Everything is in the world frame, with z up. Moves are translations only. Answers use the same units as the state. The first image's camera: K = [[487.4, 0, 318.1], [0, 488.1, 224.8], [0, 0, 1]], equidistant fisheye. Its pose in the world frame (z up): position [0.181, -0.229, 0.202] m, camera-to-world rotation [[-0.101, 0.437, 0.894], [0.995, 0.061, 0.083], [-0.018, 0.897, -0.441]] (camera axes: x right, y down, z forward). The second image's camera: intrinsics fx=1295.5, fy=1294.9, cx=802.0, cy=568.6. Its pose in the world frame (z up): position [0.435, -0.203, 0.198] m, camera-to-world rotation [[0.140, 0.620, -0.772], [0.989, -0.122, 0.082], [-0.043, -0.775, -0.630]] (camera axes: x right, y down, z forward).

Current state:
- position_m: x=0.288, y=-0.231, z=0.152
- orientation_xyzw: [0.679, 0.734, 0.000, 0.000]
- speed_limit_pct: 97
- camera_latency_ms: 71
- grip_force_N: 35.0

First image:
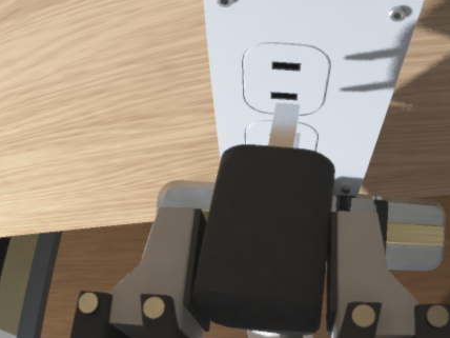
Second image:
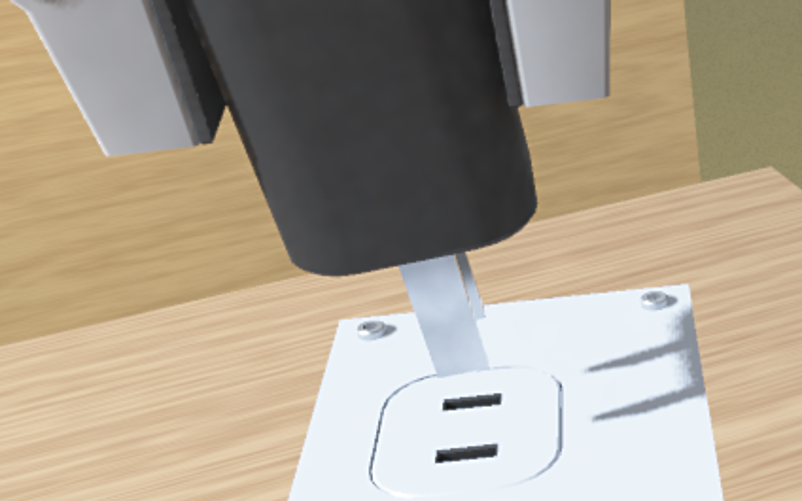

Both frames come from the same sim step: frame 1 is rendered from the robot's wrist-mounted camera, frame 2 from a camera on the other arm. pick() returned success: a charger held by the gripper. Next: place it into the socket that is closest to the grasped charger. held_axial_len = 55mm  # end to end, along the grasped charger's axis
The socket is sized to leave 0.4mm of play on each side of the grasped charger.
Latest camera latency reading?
71 ms
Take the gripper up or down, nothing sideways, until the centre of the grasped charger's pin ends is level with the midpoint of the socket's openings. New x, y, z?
x=0.288, y=-0.231, z=0.139
